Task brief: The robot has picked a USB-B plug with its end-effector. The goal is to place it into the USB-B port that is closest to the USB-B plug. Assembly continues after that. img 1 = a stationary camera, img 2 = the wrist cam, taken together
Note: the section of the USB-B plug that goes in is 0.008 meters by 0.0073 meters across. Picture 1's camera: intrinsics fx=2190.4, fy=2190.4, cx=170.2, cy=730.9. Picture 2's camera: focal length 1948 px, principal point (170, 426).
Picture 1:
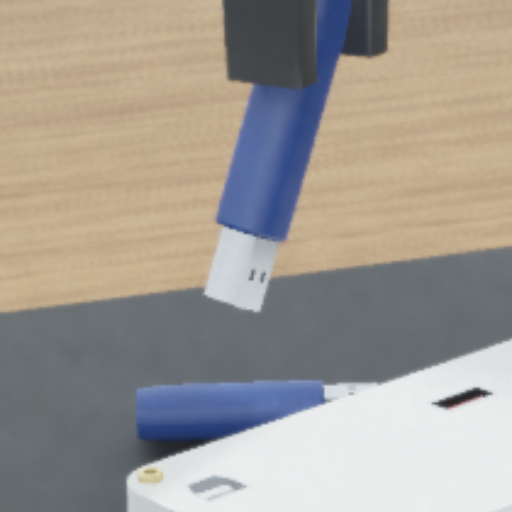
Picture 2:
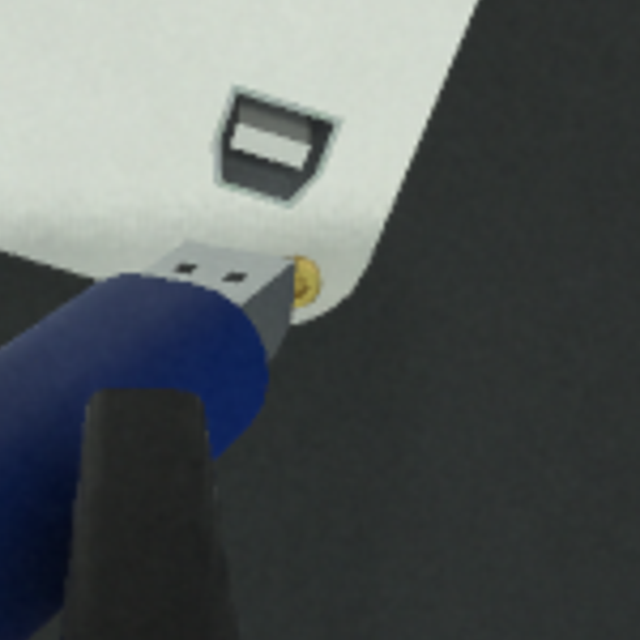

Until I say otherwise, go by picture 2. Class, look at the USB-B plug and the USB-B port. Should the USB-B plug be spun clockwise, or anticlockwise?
clockwise
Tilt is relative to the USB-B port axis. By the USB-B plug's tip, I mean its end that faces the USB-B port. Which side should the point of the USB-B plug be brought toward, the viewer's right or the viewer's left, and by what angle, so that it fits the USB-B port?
The viewer's left, 21.5°
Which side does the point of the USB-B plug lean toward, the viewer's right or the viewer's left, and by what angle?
The viewer's right, 21.5°
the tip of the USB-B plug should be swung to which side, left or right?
left
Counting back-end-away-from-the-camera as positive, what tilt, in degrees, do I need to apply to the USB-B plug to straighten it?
8.8 degrees
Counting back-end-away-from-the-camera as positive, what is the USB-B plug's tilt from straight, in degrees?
-8.8 degrees
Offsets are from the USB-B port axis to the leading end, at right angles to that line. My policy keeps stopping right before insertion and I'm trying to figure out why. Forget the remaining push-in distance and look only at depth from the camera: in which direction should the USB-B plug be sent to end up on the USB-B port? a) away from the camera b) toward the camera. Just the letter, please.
a
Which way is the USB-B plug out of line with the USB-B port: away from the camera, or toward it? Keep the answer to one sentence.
It is out of line toward the camera.
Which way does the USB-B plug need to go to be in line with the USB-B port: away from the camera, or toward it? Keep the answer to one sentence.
It needs to go away from the camera.
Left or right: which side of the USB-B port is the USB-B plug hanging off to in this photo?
left
